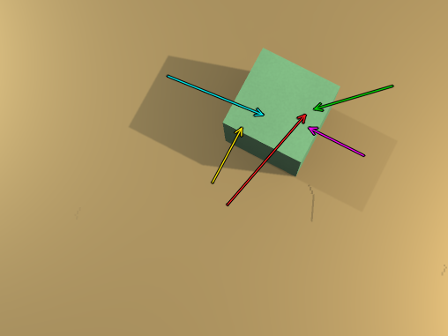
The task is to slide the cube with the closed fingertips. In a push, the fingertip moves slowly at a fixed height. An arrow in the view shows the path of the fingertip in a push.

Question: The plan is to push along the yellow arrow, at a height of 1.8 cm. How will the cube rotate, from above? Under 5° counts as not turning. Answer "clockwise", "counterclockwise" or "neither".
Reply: clockwise

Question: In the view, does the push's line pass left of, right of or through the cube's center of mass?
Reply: Left of it

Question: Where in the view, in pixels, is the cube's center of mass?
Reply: [280, 114]

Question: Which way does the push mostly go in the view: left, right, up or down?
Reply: up

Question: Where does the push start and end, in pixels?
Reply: From [212, 182] to [241, 128]
